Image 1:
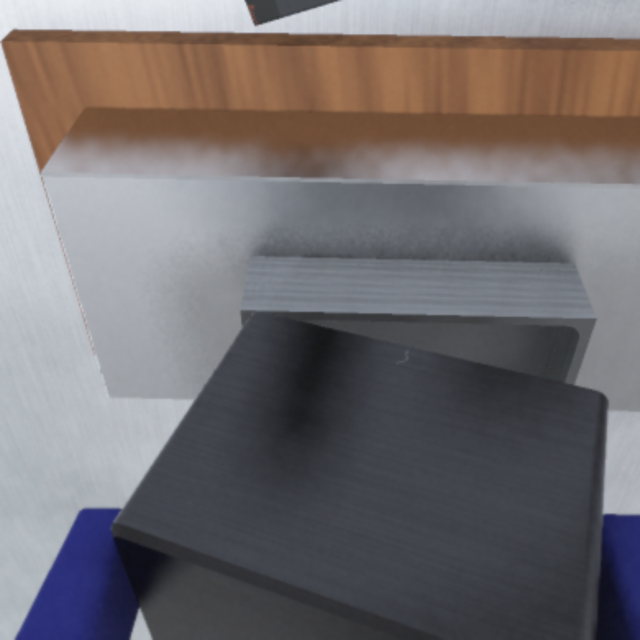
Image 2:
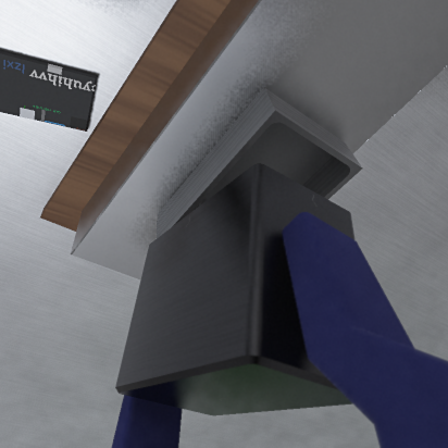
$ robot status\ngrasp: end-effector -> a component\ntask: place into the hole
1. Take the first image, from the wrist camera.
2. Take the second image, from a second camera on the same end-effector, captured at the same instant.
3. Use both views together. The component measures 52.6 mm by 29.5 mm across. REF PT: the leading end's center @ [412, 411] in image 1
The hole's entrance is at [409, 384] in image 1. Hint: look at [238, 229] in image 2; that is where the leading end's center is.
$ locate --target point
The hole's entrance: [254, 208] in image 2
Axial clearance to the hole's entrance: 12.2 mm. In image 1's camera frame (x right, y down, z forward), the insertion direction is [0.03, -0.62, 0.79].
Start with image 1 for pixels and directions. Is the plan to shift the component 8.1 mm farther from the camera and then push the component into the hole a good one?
Not yet. Swing the component's rear end 18 degrees right and 3 degrees farther from the camera, pivoting on its leading end. Then make that move, and push it straight in.
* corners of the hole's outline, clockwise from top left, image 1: [251, 318], [583, 326], [545, 442], [262, 434]
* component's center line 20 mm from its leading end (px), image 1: [375, 522]
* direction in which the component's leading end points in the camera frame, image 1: [0.34, -0.57, 0.75]
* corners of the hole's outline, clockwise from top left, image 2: [275, 118], [354, 169], [239, 275], [163, 243]
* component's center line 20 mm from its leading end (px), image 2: [233, 303]
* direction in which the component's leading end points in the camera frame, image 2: [0.11, -0.75, 0.65]
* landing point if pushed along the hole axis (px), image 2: [232, 199]
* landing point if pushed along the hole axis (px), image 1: [408, 353]
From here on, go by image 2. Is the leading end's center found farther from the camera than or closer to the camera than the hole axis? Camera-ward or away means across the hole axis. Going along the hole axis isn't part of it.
closer
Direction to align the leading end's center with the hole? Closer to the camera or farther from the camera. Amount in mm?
5.5 mm farther
